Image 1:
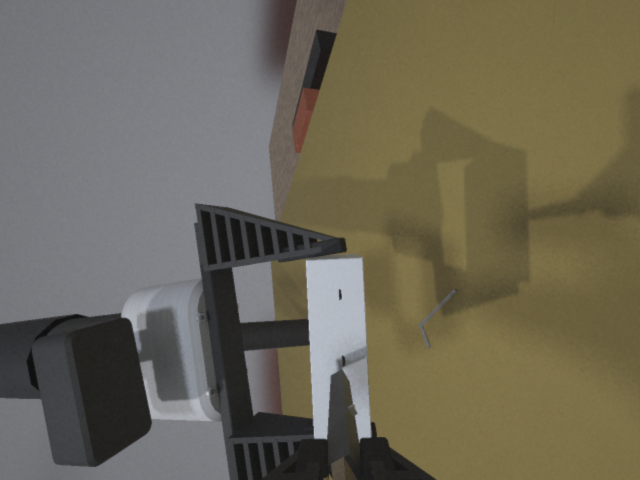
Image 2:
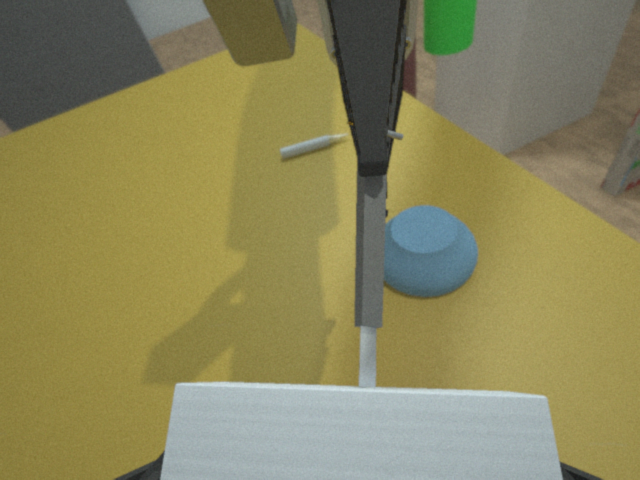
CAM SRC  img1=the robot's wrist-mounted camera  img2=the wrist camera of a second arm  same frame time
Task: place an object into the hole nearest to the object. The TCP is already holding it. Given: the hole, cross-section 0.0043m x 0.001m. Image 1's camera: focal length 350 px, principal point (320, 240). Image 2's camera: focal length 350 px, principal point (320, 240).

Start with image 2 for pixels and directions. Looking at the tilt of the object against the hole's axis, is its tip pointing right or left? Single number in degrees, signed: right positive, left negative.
-2.6

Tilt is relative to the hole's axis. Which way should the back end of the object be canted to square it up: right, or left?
It should be canted left.

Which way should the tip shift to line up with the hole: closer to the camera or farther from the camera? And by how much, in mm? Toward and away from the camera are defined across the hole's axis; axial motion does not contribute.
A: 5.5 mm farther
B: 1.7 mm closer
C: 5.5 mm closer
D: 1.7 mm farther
D

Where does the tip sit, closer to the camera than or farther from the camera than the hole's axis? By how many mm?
Closer, 1.7 mm

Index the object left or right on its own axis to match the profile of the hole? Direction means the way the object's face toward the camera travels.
Left

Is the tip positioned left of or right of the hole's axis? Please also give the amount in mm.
Right, 0.6 mm

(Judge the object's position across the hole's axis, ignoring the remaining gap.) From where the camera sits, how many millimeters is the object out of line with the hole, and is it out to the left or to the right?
0.6 mm, to the right
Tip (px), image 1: (339, 363)
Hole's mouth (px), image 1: (343, 361)
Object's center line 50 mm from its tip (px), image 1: (343, 448)
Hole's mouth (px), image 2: (364, 387)
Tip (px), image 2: (366, 386)
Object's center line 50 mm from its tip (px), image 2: (371, 186)
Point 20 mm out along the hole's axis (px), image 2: (362, 298)
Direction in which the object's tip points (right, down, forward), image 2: [-0.07, 0.93, -0.36]
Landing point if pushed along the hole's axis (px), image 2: (366, 388)
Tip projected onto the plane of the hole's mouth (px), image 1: (339, 363)

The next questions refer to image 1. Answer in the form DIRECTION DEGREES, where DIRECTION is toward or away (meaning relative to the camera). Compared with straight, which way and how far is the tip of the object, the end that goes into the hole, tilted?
toward 2.6

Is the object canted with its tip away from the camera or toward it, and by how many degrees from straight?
Tip toward the camera, 2.6°
